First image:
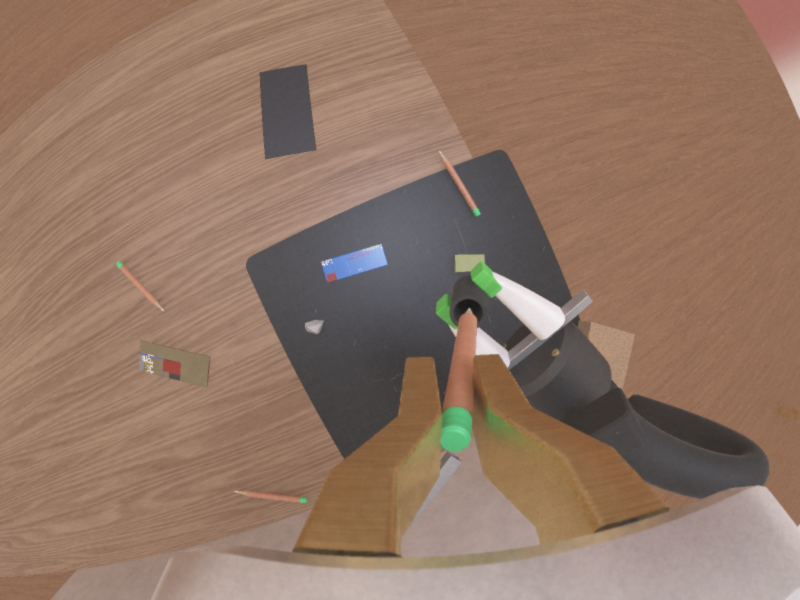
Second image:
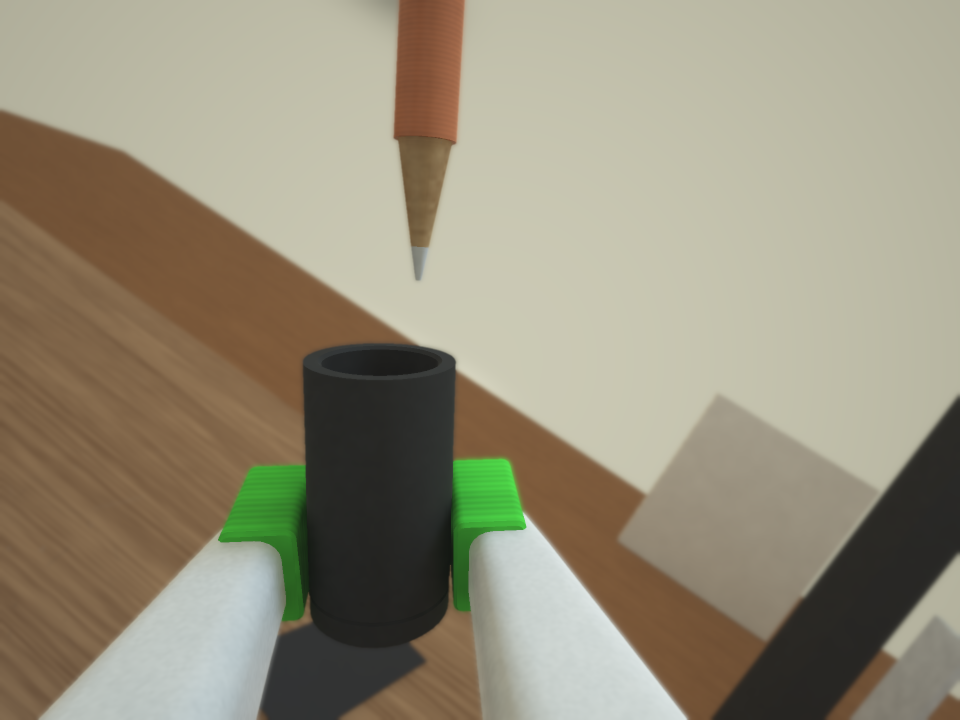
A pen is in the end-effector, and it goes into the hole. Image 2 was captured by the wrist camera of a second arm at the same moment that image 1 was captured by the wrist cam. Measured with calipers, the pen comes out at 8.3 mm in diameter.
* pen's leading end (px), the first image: [469, 309]
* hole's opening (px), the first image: [468, 313]
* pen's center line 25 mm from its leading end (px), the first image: [467, 327]
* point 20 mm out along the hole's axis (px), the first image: [467, 328]
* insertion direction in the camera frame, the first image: [0.19, -0.34, 0.92]
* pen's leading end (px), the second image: [418, 280]
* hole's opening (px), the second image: [380, 359]
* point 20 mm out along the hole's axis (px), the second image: [380, 204]
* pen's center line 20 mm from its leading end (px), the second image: [425, 126]
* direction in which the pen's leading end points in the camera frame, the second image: [-0.07, 0.98, 0.19]
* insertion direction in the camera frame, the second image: [-0.04, 0.97, 0.24]
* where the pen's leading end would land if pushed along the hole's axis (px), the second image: [417, 353]
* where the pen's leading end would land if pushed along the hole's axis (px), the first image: [469, 302]
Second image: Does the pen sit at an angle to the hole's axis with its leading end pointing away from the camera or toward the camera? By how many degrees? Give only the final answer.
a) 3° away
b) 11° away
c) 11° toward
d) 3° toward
d
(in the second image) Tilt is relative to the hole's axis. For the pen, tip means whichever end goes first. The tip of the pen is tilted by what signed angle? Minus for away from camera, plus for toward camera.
+3°
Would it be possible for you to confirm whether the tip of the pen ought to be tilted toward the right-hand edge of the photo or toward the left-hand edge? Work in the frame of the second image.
It ought to be tilted toward the right-hand edge.
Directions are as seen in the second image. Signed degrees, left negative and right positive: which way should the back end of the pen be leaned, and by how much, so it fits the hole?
-2°
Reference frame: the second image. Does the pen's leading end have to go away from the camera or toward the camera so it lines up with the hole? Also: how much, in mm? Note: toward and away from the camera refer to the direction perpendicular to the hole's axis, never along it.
3.7 mm toward
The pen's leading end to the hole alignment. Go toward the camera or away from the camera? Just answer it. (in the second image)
toward
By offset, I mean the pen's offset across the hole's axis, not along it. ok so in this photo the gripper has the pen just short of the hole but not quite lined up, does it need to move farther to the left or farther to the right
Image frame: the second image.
farther to the left
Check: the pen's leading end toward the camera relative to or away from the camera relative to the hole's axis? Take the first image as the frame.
toward
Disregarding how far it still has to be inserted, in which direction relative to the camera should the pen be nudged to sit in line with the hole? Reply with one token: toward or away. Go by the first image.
away
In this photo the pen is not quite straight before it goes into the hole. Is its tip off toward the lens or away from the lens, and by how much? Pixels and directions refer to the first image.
Away from the lens, 4°
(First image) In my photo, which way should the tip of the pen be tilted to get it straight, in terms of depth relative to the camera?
Toward the camera
